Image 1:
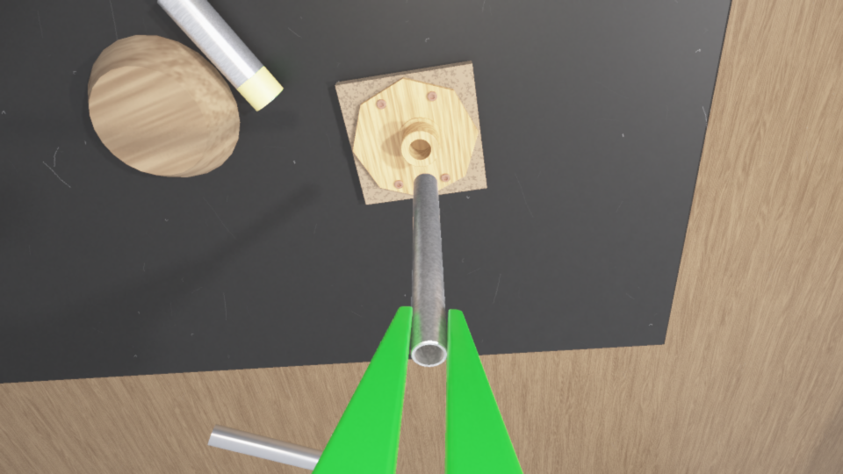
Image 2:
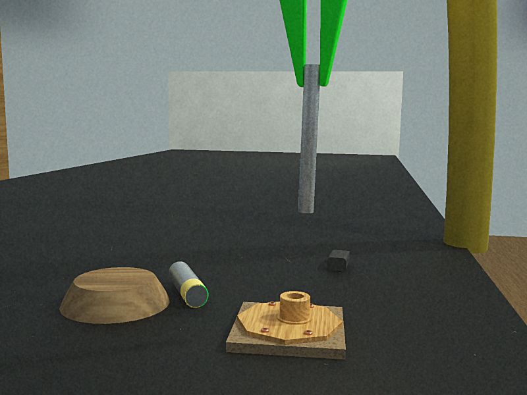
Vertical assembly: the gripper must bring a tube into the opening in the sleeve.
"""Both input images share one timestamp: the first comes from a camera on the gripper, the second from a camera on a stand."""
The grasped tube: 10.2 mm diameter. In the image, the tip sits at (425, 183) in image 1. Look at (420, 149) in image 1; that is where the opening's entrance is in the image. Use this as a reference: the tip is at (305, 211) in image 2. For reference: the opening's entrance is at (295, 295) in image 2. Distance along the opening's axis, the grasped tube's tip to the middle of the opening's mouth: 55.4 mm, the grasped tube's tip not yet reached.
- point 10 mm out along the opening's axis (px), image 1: (419, 157)
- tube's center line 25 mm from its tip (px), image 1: (426, 216)
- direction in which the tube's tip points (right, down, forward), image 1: [-0.02, -0.57, 0.82]
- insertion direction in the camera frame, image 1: [0.01, -0.53, 0.85]
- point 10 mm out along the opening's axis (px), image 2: (295, 281)
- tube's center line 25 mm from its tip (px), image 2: (307, 173)
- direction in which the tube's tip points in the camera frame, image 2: [-0.03, 0.98, 0.22]
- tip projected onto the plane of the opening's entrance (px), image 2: (303, 292)
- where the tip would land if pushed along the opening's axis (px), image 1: (427, 134)
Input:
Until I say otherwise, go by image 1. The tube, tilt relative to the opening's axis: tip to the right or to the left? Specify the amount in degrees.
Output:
2° left
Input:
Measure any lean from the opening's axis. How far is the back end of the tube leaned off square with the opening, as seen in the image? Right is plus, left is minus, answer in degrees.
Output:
2°
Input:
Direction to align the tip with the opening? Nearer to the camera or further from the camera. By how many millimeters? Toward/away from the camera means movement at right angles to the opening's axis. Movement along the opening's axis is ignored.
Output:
8.6 mm further
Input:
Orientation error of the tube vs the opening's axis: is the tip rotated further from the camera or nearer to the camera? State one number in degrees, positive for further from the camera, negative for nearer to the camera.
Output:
-3
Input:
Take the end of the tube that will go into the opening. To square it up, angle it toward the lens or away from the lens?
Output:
Away from the lens
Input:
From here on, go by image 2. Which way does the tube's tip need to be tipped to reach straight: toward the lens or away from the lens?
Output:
Toward the lens, by 3°.
